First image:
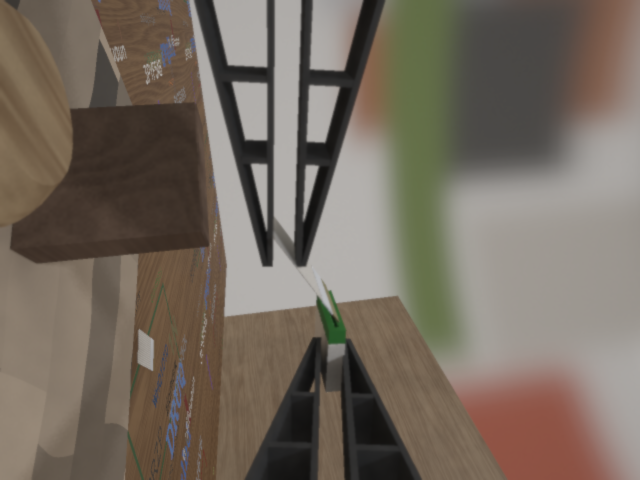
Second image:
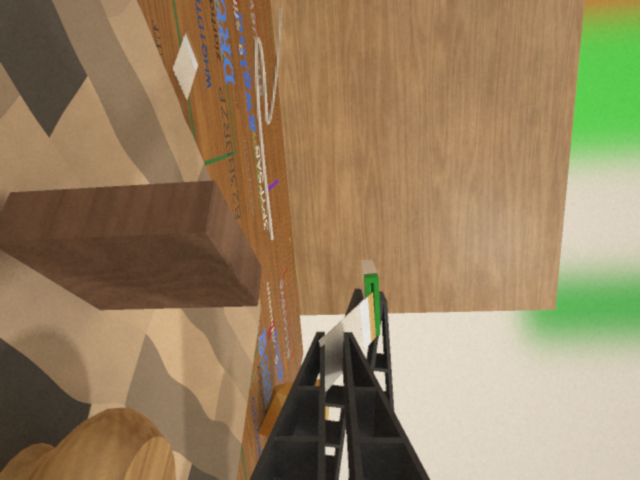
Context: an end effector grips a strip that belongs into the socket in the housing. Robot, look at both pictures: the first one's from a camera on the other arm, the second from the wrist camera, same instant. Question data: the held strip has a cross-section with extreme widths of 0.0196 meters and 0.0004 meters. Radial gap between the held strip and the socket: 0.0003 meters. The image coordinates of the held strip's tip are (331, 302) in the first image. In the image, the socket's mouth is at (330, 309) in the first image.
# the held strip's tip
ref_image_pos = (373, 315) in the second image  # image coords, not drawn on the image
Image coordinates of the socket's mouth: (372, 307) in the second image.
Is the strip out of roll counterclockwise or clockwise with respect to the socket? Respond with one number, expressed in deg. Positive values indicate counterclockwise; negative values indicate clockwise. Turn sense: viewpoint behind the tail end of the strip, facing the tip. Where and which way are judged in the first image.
0
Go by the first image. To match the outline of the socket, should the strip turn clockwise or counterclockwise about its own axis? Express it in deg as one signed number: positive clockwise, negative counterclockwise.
0
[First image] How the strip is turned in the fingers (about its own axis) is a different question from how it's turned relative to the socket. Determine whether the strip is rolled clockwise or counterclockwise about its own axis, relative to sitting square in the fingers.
Counterclockwise
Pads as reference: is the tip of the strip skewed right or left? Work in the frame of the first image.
Right
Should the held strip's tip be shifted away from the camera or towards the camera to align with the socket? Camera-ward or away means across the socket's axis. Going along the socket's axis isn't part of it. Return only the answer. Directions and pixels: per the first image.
Away
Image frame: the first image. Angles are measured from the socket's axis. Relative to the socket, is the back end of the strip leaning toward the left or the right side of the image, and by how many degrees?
Toward the left side, 31 degrees
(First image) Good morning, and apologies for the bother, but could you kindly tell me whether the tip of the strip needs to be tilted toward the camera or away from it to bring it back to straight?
Toward
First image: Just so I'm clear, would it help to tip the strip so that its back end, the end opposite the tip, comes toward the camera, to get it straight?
No
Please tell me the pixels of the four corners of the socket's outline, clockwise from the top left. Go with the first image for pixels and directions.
(323, 293), (326, 293), (338, 326), (334, 326)
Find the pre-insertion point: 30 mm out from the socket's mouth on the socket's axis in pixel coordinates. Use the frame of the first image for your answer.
(335, 224)
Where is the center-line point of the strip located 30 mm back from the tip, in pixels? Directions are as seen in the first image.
(281, 236)
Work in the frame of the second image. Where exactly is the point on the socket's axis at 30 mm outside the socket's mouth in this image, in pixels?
(382, 343)
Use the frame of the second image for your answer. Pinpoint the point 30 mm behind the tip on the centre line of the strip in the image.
(331, 357)
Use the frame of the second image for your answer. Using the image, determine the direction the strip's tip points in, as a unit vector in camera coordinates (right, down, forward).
[0.56, -0.33, 0.76]
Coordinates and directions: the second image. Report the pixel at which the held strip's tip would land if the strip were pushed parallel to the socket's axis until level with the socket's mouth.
(372, 311)
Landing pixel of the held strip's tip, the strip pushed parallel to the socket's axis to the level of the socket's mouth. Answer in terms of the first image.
(331, 311)
